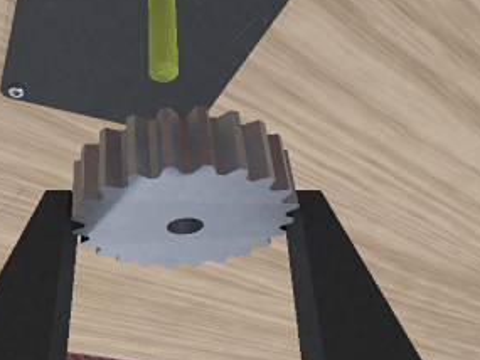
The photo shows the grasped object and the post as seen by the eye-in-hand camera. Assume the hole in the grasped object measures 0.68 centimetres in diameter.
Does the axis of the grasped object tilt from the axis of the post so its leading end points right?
no

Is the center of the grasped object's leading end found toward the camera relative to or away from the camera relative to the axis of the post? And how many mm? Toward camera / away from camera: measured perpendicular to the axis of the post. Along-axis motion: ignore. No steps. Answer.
2 mm away

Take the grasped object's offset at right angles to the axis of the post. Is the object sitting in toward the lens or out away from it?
out

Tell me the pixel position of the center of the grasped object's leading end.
[180, 174]

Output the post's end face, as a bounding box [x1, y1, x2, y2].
[155, 70, 172, 82]

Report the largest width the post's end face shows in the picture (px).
17

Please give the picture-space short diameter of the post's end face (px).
12

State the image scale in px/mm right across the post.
4.7

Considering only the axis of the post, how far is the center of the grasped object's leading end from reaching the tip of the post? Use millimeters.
23 mm

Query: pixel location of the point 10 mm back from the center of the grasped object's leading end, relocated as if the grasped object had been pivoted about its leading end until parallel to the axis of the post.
[182, 220]

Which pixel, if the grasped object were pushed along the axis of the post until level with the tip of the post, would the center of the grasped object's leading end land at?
[177, 82]
